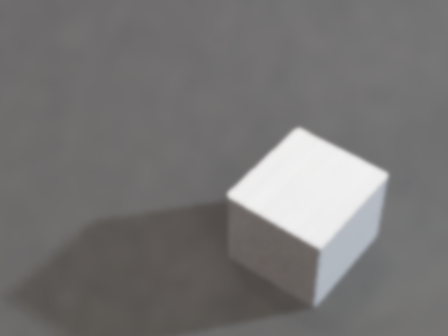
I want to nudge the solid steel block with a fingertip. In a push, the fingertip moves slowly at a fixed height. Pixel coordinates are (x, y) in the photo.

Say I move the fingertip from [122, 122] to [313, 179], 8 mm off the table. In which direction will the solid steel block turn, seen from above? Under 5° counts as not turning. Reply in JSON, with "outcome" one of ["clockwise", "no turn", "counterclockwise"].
{"outcome": "clockwise"}
